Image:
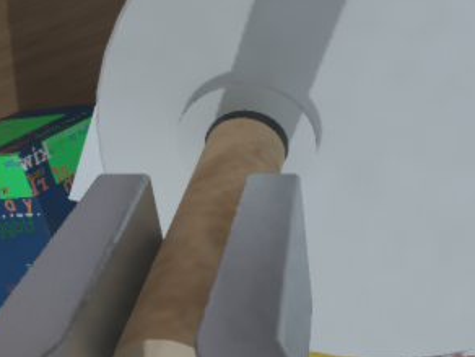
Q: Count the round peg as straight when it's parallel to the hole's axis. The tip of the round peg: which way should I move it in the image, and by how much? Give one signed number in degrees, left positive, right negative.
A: 6°
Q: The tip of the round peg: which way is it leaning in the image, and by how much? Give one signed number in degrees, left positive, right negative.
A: -6°
